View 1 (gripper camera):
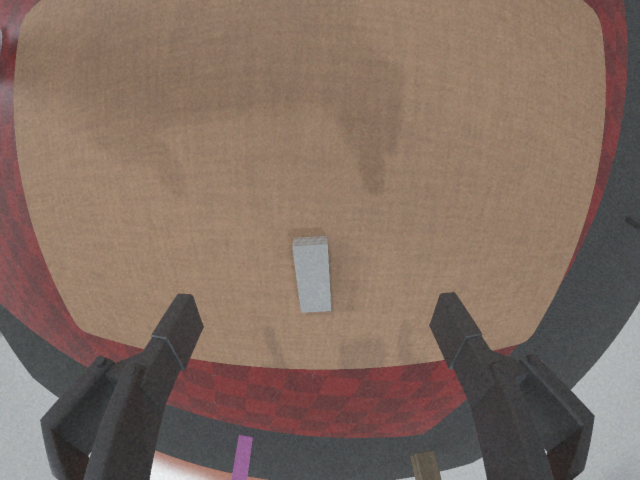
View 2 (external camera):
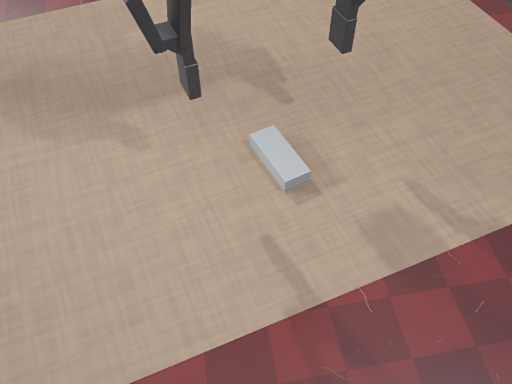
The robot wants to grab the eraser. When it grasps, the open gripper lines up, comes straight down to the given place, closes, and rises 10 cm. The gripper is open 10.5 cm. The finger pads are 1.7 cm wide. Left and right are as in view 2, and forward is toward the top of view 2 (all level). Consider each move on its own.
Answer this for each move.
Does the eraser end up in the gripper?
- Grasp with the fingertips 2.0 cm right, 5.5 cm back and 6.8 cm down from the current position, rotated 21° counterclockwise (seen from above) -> No
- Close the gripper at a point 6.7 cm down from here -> Yes
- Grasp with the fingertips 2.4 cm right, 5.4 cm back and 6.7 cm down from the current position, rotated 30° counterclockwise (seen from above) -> No
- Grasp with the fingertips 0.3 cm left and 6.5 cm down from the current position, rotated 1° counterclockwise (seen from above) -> Yes
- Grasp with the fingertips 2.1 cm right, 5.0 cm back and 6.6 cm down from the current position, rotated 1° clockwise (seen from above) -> Yes
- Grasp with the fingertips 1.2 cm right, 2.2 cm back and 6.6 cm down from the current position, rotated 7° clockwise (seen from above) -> Yes
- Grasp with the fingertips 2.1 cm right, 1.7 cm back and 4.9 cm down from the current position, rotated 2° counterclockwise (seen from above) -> No
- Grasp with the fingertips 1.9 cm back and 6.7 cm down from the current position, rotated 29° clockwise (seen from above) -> Yes
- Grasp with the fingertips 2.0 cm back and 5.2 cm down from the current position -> No
